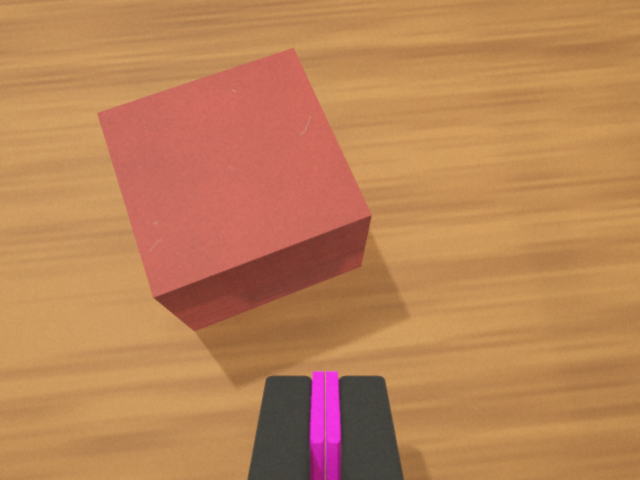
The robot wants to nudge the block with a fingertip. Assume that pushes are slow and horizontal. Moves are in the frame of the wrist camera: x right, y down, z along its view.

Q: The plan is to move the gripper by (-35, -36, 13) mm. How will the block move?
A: It slides, and turns clockwise by about 45° (seen from above).

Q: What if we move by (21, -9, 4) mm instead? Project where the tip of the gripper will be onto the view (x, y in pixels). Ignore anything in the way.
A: (440, 358)
